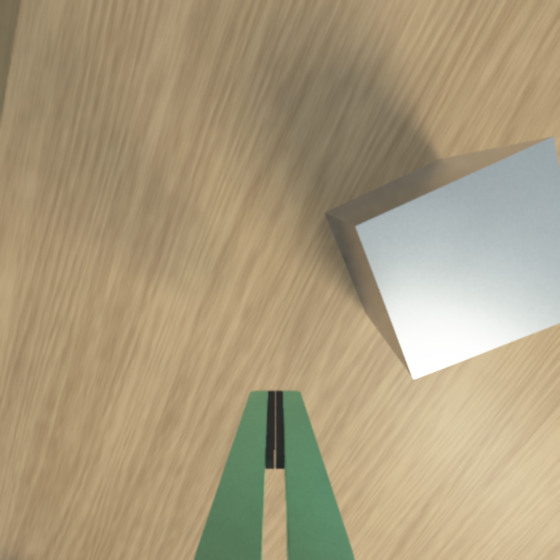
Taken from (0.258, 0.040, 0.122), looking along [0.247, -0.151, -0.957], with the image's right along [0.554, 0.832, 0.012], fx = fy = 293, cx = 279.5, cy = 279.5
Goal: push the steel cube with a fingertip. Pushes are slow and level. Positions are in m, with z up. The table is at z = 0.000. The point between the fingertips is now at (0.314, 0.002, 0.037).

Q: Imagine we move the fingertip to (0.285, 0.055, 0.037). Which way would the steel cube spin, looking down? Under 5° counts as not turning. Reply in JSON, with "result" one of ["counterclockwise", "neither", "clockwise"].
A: {"result": "clockwise"}

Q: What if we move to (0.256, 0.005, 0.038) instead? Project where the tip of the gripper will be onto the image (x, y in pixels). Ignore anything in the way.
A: (172, 253)

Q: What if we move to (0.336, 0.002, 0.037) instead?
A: (308, 436)
